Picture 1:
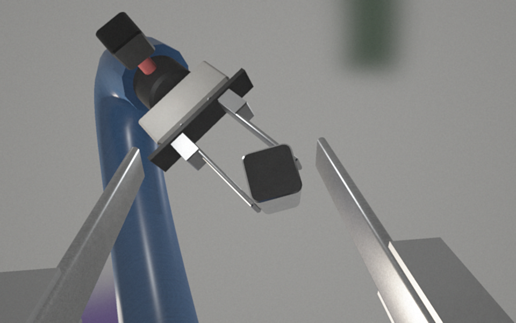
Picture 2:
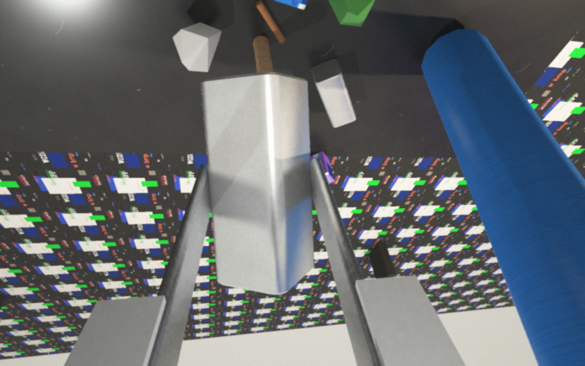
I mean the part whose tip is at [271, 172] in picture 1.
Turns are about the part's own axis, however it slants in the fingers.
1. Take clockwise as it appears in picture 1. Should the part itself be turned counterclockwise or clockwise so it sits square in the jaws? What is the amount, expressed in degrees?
counterclockwise, 31.0°
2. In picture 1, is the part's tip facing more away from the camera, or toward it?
toward
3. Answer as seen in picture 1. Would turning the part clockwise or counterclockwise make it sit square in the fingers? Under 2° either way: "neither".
counterclockwise
